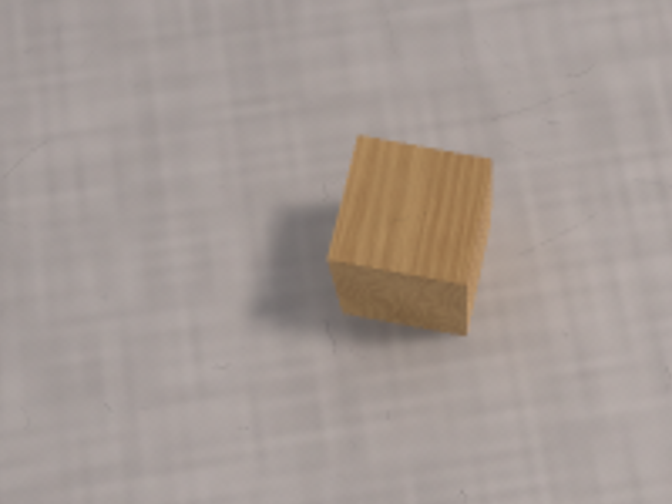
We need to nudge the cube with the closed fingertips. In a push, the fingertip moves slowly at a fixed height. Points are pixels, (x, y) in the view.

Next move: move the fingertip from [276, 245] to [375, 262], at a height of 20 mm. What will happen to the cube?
It slides, and turns counterclockwise by about 30° (seen from above).

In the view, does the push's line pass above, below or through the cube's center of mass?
Below it

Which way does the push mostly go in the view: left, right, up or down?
right
